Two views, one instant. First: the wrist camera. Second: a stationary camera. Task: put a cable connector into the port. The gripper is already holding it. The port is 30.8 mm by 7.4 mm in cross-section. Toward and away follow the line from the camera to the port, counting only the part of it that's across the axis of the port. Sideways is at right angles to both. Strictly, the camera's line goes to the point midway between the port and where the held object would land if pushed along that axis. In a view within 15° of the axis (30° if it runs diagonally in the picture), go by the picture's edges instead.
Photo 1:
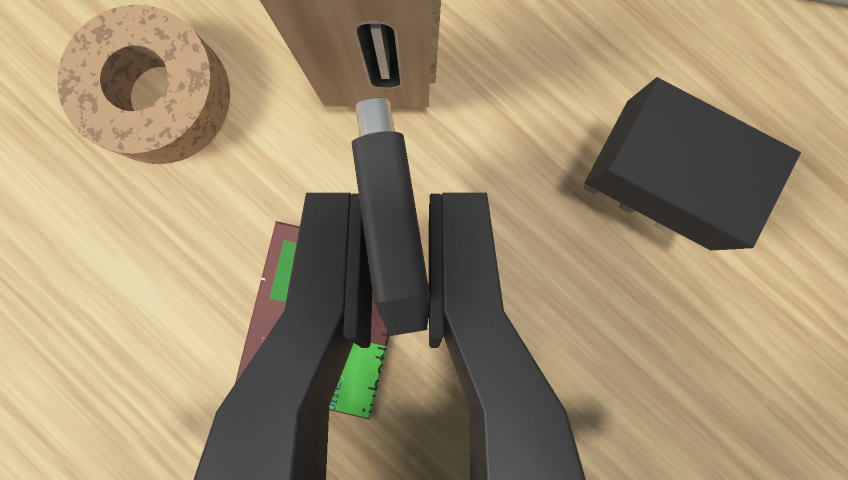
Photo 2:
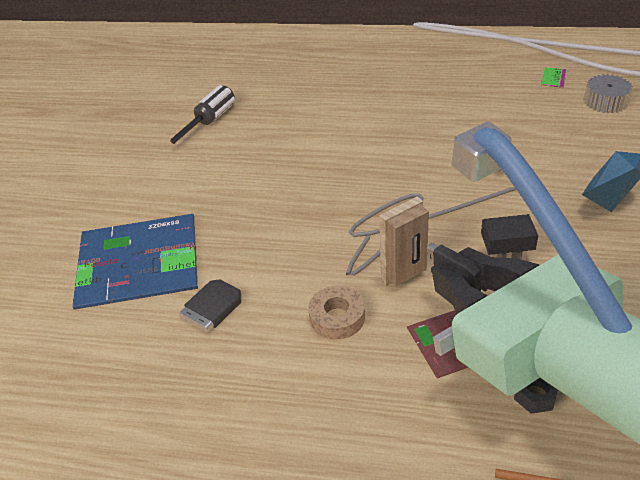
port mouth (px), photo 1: (381,60)
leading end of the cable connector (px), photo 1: (379,130)
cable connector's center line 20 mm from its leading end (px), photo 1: (393,219)
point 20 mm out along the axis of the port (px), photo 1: (380,147)
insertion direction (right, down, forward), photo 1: [0.00, -1.00, 0.06]
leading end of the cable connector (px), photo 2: (430,259)
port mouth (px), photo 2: (416,248)
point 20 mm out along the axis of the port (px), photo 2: (433,264)
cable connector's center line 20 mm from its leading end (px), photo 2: (451,270)
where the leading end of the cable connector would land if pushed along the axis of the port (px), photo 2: (416,246)
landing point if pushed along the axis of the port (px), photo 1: (379,54)

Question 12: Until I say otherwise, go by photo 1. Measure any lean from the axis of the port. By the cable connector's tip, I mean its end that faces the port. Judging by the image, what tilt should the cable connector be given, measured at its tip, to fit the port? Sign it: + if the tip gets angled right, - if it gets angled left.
9°

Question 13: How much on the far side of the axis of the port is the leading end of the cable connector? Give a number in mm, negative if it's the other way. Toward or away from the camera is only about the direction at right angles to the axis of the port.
-2.8

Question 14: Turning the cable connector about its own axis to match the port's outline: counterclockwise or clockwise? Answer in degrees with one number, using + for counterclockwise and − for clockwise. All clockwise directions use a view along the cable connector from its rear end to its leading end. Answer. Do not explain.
0

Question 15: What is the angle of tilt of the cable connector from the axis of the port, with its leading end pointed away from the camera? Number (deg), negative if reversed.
7

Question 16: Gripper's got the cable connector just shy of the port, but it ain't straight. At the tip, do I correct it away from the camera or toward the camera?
Toward
